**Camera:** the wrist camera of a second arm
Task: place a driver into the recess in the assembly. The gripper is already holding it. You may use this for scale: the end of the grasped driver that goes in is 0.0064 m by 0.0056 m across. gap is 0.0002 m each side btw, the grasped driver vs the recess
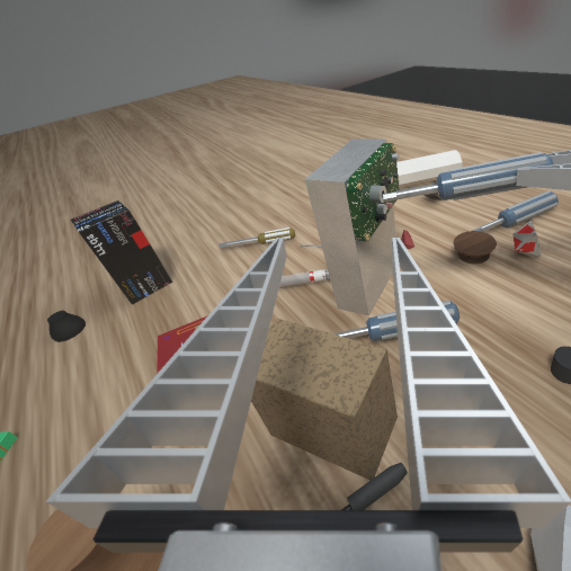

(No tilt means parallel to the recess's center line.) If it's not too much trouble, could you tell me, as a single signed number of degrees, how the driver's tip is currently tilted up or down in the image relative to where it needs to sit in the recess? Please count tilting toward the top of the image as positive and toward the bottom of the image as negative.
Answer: -15°
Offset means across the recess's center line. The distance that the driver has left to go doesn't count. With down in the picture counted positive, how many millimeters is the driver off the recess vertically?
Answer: 2.6 mm
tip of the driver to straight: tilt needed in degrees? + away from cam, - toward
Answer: +16°
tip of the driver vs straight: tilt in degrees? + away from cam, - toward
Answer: -16°
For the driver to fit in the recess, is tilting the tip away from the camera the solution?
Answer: Yes
